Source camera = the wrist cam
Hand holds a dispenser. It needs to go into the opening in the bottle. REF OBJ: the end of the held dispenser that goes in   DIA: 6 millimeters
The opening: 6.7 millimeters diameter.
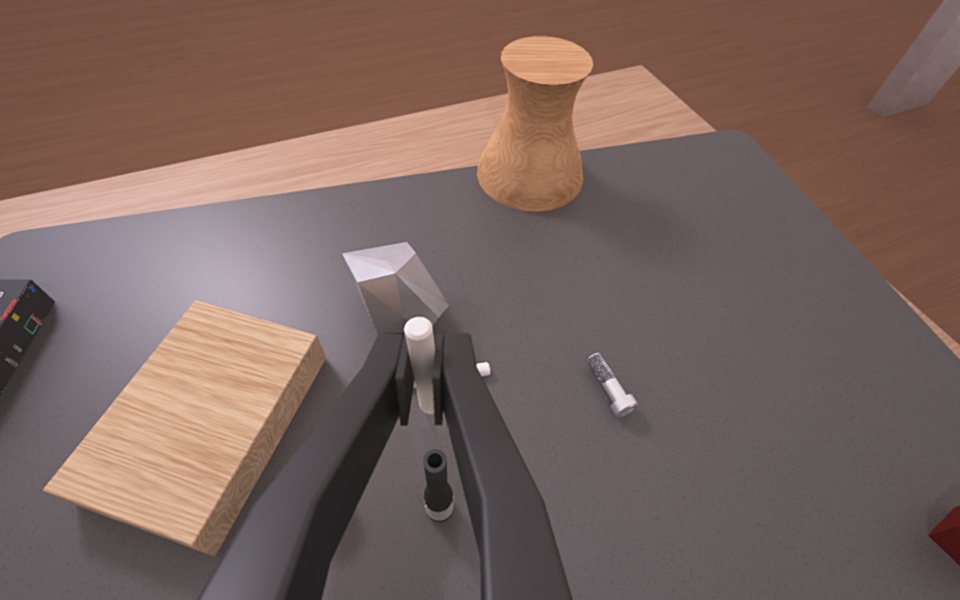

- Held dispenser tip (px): [437, 443]
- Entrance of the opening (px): [434, 460]
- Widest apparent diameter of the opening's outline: 16 px
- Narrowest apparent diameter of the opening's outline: 15 px
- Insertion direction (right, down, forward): [-0.04, 0.59, 0.80]
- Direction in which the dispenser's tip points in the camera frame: [0.00, 0.61, 0.79]
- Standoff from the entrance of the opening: 0.2 mm
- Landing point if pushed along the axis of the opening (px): [437, 443]

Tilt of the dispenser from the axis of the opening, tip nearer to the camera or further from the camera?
Nearer

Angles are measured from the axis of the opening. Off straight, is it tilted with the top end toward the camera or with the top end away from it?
Top away

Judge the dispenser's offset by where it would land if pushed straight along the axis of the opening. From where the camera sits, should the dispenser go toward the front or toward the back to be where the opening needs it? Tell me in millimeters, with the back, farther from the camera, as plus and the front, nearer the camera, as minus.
-7.5 mm

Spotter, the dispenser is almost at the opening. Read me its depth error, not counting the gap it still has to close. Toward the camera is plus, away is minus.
-7.5 mm
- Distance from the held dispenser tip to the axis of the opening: 7.7 mm
